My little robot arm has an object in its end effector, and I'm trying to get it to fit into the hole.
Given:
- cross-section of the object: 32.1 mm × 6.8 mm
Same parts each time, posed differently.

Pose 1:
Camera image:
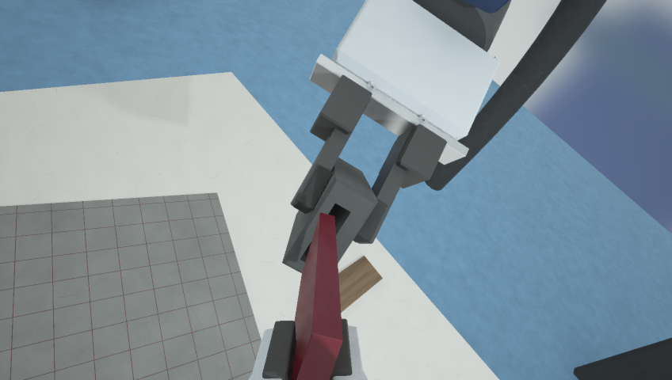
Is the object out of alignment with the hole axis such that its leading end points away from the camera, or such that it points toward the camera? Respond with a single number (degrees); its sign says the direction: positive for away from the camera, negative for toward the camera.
0
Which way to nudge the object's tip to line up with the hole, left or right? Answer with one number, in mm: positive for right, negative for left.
3
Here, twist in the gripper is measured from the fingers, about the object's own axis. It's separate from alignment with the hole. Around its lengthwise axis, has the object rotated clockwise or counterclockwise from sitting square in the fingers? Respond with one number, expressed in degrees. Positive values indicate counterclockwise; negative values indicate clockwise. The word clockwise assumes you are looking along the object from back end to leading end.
-18
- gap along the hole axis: 12 mm

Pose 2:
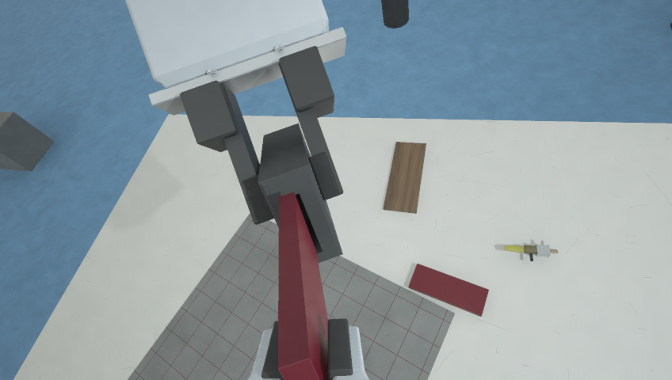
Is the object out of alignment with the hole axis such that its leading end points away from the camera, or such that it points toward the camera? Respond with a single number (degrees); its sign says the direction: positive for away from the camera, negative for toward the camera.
1
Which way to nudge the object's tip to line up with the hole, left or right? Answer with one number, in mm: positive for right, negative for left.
2
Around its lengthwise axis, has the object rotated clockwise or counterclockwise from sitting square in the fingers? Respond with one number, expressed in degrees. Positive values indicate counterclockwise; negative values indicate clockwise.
15
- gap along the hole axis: 9 mm

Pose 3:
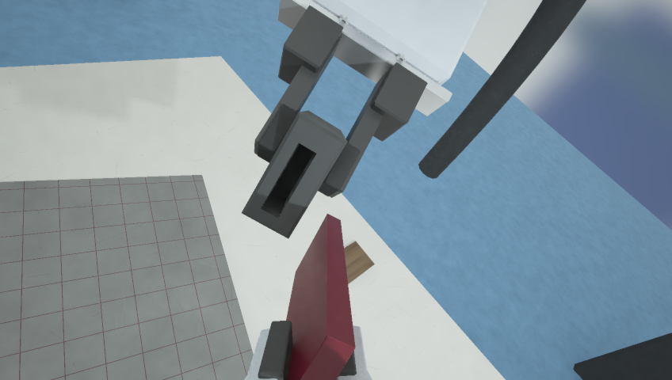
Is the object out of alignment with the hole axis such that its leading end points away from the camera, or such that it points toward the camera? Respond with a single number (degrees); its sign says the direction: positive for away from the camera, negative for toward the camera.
0
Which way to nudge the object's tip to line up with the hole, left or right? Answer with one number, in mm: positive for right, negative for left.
-19
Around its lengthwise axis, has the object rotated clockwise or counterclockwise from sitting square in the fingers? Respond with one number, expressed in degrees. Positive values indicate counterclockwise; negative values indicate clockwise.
-29
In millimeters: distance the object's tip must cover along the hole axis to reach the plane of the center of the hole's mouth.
Hard to tell from nearly end-on: roughly 0 to 3 mm. A side view would settle it.

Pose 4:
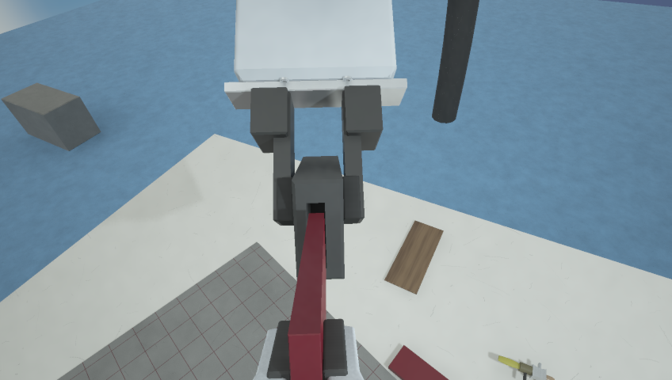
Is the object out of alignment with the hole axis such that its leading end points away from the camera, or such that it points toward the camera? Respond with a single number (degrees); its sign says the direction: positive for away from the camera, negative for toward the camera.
0
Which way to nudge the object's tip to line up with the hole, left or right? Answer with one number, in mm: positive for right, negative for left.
-1
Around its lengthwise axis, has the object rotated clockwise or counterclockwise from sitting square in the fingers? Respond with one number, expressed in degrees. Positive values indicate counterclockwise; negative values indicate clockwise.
0
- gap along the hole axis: 11 mm

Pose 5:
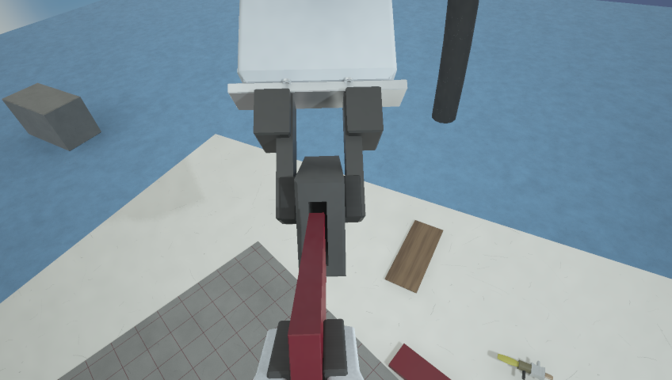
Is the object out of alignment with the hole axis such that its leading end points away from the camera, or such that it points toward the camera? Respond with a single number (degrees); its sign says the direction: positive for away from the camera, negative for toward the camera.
0
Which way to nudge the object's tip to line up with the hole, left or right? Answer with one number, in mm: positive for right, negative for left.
0
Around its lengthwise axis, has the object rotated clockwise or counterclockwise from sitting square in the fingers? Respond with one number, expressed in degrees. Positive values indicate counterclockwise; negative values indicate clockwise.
0
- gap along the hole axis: 15 mm

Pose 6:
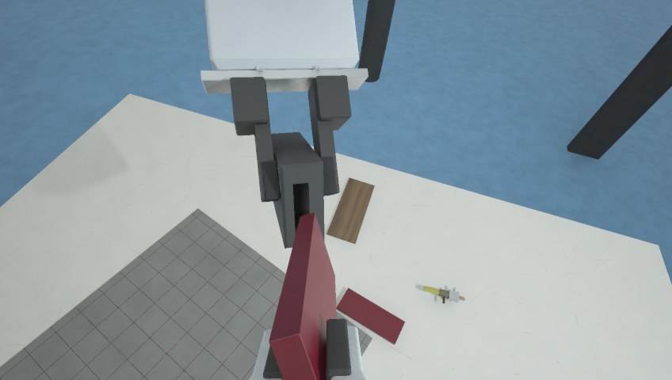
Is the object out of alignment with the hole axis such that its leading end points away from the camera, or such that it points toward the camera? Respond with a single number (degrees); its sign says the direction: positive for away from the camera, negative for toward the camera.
12
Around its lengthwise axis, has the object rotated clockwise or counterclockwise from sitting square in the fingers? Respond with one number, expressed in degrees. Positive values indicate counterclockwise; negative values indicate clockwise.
15
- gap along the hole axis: 45 mm
